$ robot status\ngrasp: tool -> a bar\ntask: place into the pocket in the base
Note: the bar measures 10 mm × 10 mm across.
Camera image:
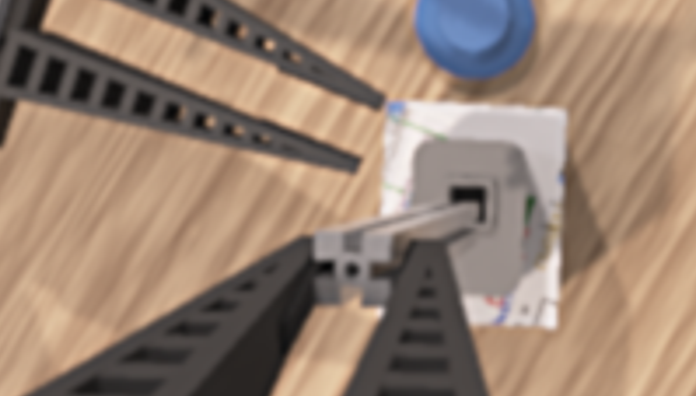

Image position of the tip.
(458, 222)

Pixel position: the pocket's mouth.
(468, 204)

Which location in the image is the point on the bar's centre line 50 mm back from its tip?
(431, 234)

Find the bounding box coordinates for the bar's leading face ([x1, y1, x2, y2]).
[437, 201, 479, 243]

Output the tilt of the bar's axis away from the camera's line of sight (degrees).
7°

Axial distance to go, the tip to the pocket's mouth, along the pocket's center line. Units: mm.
Hard to tell from nearly end-on: roughly 7 to 38 mm. A look from the side would settle it.

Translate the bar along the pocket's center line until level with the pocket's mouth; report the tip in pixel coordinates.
(465, 217)

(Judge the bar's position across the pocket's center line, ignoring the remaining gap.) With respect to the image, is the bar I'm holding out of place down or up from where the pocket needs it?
down

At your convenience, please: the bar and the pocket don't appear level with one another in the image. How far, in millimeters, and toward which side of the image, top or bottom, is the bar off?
Toward the bottom, 3.7 mm

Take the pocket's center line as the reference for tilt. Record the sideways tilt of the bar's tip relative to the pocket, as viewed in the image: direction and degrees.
Right, 2°

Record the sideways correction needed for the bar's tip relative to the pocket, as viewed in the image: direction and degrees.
Left, 2°
